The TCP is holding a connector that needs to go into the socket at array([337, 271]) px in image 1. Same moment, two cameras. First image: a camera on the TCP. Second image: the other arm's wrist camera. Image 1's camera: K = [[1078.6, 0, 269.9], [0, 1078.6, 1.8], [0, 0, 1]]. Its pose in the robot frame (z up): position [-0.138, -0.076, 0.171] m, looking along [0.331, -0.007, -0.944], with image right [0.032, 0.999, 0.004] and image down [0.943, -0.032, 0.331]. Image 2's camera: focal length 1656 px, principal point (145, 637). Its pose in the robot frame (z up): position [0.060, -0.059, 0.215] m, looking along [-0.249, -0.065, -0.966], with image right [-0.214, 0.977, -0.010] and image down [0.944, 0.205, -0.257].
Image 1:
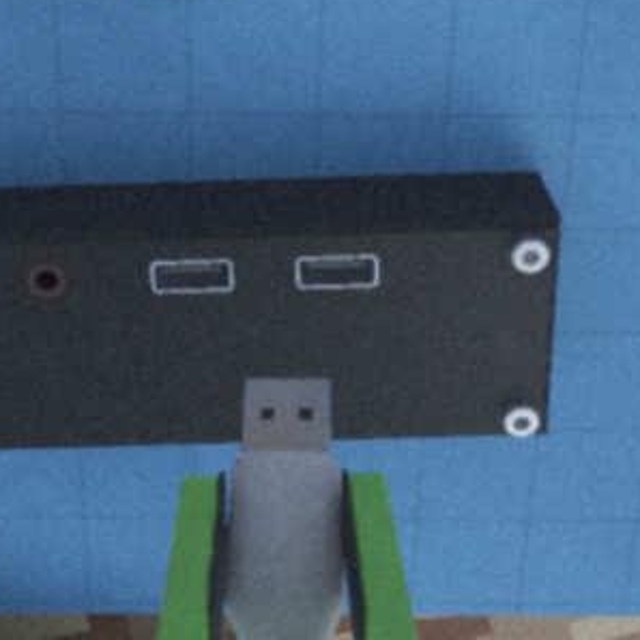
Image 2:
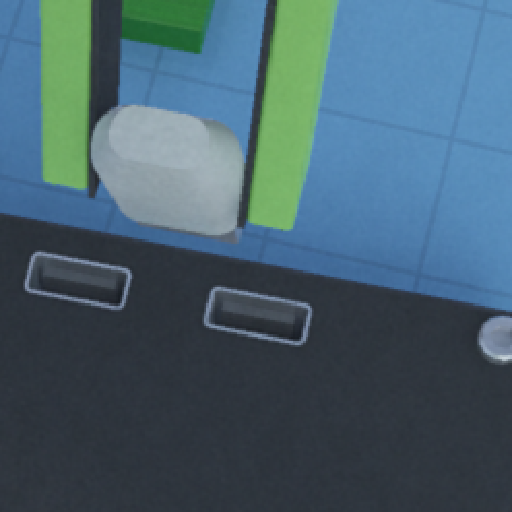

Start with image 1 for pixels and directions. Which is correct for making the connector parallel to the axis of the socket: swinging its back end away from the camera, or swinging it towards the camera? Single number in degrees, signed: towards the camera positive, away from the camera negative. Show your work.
Leading end at (287, 386)
30 mm back along its center line: (284, 607)
If it were straight, that would be at (292, 557)
The difference has a component of 60.2 px away from the camera
At about 6.42 px/mm, that's 60.2 / 6.42 = 9.4 mm
Its back end leans asin(9.4 / 30) = 18° that way, so its leading end points towards the camera
=> +18
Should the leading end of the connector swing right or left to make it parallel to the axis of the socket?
Left
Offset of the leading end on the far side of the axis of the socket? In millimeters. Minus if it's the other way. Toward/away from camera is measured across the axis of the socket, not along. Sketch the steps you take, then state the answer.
Image 1: leading end at (287, 386), socket at (337, 271)
Image 2: leading end at (192, 215), socket at (257, 315)
Let g be the gap along the axis, d the offset away from image 1's camera, and s the offset to the right in image 1
s ≈ -8.8 mm
In image 1 it looks 15.2 mm out along the axis: 0.55 g + 0.83 d + 0.04 s = 15.2
In image 2 it looks 10.4 mm out along the axis: 0.44 g - 0.9 d - 0.04 s = 10.4
Solving: g = 26.0 mm, d = 1.5 mm
=> +1.5
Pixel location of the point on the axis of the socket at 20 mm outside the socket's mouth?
(345, 348)
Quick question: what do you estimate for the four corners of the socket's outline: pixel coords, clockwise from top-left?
(298, 259), (375, 257), (375, 284), (299, 286)
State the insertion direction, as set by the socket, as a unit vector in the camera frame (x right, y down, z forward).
[0.00, -0.33, 0.94]
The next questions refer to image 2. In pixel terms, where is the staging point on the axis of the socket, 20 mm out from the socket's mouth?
(267, 240)
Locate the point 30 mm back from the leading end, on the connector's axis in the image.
(164, 151)
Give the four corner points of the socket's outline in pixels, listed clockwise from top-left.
(214, 289), (309, 307), (301, 342), (206, 324)
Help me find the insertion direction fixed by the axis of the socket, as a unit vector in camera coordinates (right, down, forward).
[0.01, 0.26, 0.97]
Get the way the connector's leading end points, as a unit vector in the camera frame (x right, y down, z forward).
[0.12, -0.04, 0.99]
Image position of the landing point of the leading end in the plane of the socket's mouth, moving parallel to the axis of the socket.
(188, 315)
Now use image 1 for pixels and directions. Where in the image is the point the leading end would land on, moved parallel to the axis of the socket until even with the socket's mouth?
(284, 283)
